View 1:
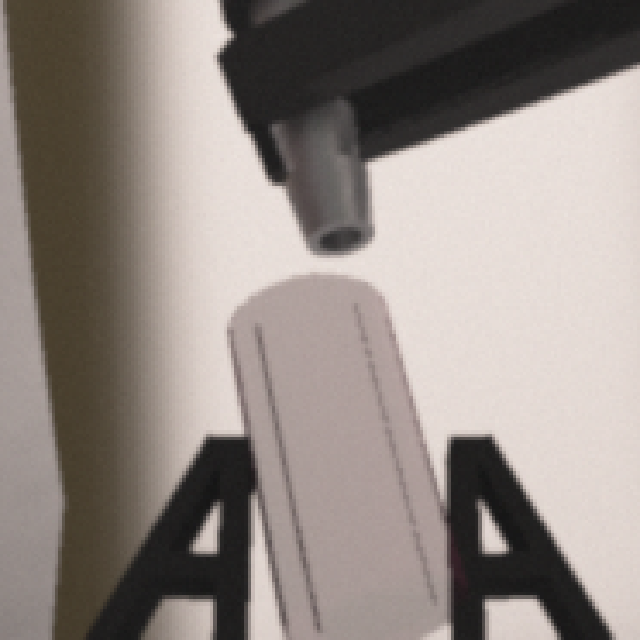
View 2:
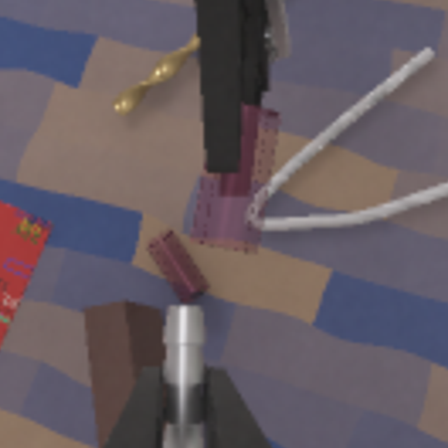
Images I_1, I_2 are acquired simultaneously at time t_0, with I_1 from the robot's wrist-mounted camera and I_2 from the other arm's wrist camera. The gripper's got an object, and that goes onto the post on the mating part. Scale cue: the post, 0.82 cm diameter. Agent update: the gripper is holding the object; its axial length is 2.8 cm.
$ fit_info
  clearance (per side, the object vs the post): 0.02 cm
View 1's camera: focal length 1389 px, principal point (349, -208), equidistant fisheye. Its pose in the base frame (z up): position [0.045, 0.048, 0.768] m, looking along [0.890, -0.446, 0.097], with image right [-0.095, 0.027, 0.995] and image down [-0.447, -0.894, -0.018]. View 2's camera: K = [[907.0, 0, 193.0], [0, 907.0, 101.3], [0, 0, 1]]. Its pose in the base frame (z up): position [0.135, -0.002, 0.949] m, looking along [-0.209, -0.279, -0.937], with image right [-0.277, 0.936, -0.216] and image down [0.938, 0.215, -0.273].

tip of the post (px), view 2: (185, 306)
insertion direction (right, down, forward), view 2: [-0.01, 0.99, -0.16]
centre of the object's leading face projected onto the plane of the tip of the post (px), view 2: (223, 305)
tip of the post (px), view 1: (340, 239)
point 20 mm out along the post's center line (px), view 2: (186, 200)
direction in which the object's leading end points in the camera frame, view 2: [-0.18, 0.97, -0.13]
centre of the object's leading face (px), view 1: (307, 321)
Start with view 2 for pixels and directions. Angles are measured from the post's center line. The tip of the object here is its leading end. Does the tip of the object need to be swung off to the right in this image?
Yes.
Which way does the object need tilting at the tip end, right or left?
Right
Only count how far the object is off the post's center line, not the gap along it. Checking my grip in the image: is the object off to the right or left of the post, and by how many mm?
Right, 7 mm
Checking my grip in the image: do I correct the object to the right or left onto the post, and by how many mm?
Left, 7 mm
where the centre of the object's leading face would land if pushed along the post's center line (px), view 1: (283, 211)
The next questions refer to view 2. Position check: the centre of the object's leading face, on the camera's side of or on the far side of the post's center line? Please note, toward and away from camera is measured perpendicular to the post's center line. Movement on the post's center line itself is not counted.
far side
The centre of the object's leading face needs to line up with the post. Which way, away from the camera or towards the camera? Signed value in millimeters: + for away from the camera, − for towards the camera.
-4
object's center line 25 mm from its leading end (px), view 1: (368, 585)
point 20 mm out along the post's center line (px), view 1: (388, 435)
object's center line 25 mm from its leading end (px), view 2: (245, 122)
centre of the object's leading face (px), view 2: (223, 247)
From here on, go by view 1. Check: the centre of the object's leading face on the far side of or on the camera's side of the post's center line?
camera's side
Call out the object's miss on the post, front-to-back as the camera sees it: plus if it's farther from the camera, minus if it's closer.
-7 mm
